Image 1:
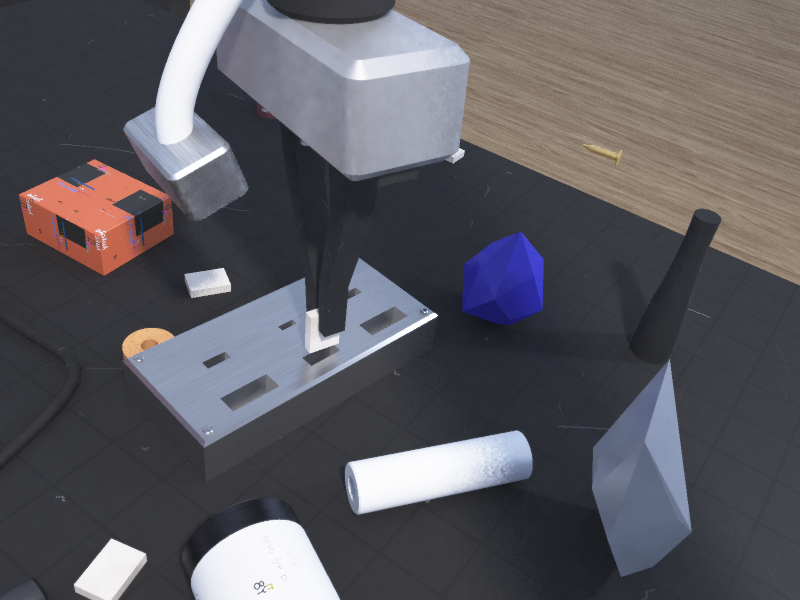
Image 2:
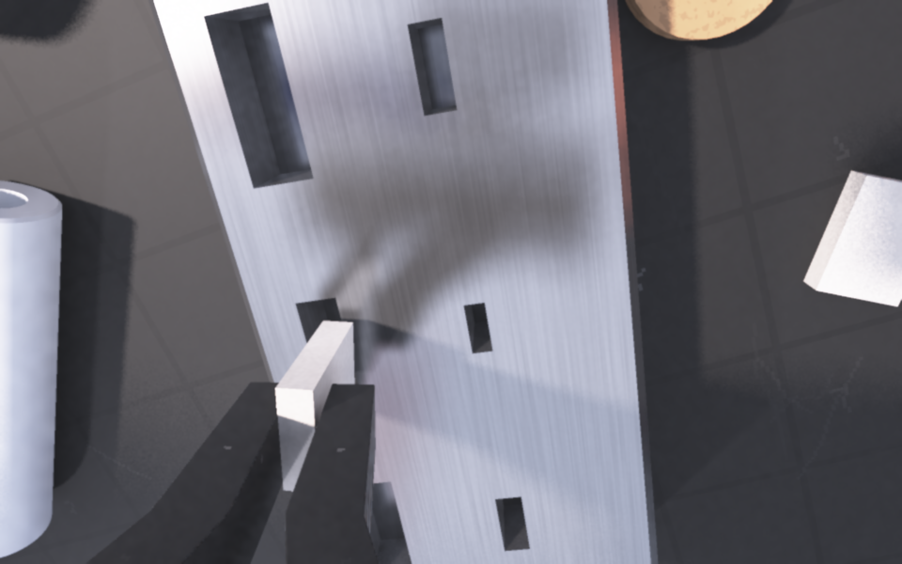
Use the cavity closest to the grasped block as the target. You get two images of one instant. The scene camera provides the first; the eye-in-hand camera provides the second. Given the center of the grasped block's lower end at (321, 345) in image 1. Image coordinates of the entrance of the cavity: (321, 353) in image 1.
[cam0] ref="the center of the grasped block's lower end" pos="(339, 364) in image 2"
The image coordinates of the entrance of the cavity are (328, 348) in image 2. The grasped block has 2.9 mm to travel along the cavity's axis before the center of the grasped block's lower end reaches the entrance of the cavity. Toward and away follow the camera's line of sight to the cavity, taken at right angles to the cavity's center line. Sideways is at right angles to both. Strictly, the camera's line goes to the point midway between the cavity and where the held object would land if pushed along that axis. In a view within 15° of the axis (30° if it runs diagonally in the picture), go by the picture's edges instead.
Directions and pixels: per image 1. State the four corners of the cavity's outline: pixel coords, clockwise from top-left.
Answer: (302, 357), (330, 342), (340, 350), (311, 365)
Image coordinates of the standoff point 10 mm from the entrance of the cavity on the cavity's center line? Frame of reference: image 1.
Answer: (322, 338)
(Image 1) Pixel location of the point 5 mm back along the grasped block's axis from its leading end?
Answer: (322, 337)
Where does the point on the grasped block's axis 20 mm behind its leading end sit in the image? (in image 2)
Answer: (303, 430)
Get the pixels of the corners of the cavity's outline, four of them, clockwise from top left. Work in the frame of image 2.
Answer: (295, 303), (335, 297), (359, 391), (321, 395)
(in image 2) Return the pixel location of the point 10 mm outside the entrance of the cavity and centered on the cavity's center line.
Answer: (311, 376)
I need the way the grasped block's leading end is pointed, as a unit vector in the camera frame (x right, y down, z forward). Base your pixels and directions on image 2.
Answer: [0.07, -0.33, 0.94]
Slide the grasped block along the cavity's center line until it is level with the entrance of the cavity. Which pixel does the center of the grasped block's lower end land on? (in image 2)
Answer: (343, 357)
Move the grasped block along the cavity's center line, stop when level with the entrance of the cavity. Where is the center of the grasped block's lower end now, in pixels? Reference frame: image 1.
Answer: (321, 349)
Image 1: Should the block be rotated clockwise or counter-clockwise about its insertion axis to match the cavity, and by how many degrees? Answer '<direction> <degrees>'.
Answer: counter-clockwise 12
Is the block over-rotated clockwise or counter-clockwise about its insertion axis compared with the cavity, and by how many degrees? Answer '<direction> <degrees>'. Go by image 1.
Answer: clockwise 12
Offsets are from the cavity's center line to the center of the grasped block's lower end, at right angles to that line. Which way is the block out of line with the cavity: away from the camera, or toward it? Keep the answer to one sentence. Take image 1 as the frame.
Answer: It is out of line away from the camera.
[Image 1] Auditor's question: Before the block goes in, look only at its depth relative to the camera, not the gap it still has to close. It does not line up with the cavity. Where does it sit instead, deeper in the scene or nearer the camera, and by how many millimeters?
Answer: Deeper in the scene, 3.1 mm
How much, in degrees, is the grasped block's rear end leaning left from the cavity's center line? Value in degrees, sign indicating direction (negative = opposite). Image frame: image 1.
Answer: 1
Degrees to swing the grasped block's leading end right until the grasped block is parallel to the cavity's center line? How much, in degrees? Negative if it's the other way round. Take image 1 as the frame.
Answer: -1
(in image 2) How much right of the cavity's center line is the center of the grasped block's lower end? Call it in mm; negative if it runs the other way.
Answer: 3.1
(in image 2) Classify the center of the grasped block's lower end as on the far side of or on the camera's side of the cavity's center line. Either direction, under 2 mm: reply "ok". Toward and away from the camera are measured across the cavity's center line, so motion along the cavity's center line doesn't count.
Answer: ok
